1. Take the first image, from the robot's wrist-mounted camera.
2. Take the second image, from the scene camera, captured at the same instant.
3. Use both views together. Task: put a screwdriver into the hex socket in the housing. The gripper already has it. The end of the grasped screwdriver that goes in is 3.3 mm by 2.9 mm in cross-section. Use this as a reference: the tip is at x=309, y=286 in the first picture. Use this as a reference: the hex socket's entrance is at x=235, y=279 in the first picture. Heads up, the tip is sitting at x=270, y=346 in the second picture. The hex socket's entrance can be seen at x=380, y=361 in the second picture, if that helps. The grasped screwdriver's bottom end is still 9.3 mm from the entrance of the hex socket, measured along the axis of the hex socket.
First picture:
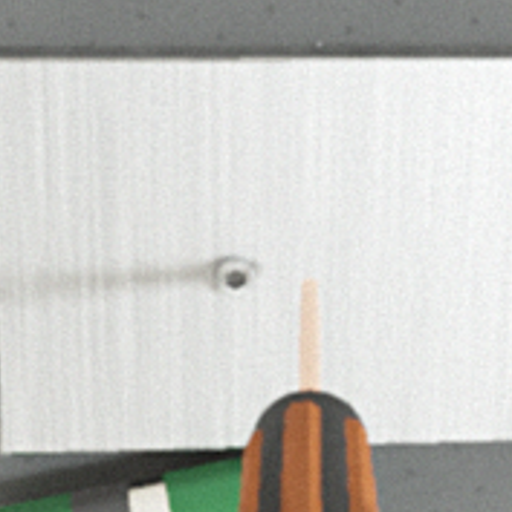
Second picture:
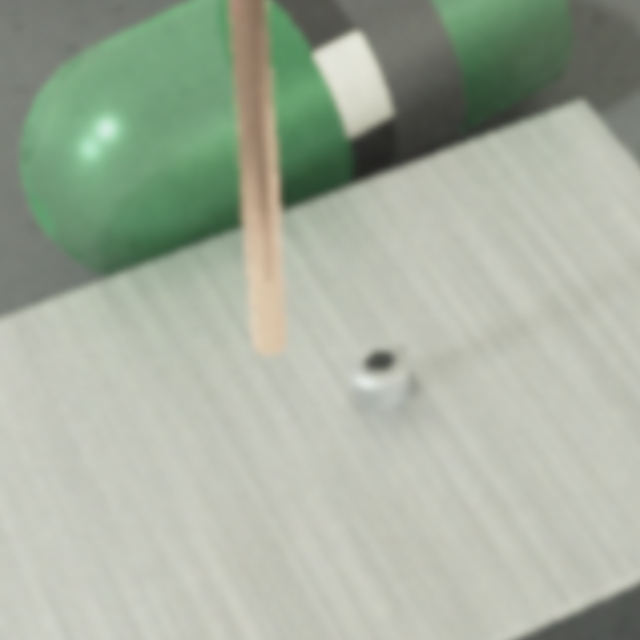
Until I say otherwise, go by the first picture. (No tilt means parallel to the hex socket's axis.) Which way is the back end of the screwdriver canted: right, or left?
It's canted left.
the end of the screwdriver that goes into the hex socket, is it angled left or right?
right
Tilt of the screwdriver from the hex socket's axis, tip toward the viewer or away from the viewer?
away
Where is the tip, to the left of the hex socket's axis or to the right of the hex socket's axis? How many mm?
11.1 mm right
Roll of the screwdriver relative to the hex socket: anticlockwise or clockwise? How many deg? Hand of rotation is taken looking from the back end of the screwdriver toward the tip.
Hard to tell from this view: somewhere between 11° clockwise and 25° anticlockwise. A closer look or another angle would help.
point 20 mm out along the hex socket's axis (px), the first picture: x=245, y=314
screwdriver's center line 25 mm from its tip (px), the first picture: x=309, y=331
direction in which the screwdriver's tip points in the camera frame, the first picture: [0.00, -0.34, 0.94]
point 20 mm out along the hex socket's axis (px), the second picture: x=355, y=219
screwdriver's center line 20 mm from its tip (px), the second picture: x=259, y=189
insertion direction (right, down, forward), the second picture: [0.03, 0.73, 0.68]
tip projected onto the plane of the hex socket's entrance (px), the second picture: x=284, y=410
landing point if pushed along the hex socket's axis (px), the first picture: x=303, y=270
